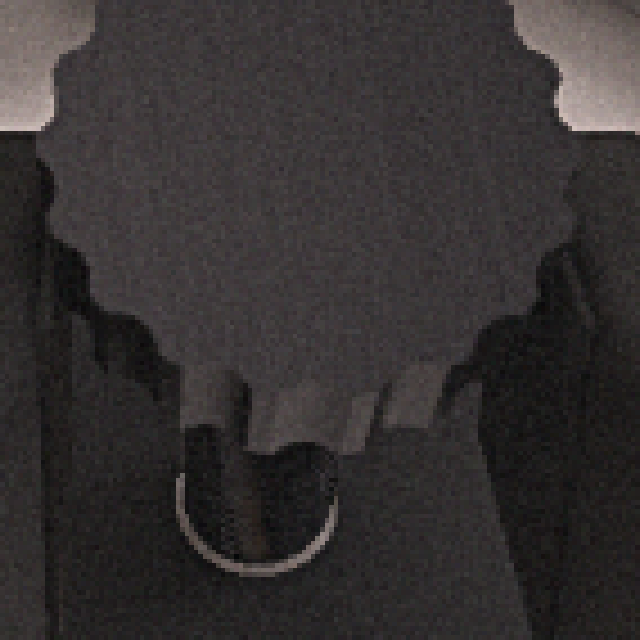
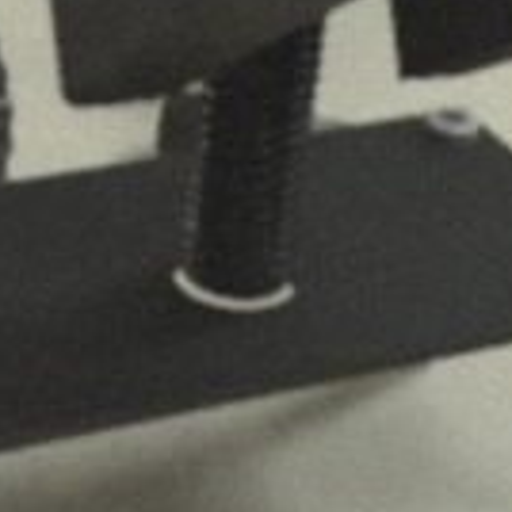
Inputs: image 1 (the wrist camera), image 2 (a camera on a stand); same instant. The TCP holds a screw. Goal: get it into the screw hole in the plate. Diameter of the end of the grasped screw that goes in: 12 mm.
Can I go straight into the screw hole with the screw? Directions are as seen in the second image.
Yes. It's lined up and straight, so push it straight in.

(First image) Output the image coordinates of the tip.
[256, 497]

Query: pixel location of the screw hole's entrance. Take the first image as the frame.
[256, 496]

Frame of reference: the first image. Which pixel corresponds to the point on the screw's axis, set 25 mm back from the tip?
[275, 368]

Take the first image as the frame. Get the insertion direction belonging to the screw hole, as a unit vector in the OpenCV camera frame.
[0.00, 0.41, 0.91]

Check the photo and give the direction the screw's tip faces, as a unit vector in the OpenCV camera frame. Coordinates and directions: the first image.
[0.00, 0.41, 0.91]

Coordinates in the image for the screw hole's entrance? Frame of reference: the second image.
[234, 275]

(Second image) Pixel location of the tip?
[235, 274]

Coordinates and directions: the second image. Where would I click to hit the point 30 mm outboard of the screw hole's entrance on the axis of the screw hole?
[268, 15]

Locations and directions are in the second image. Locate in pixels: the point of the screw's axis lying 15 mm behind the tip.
[251, 148]

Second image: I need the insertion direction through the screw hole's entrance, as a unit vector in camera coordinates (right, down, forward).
[-0.10, 0.86, 0.50]

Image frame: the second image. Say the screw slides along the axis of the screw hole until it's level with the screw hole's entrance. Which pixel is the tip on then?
[235, 275]

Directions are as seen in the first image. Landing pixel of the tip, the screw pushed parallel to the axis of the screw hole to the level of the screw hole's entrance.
[256, 497]
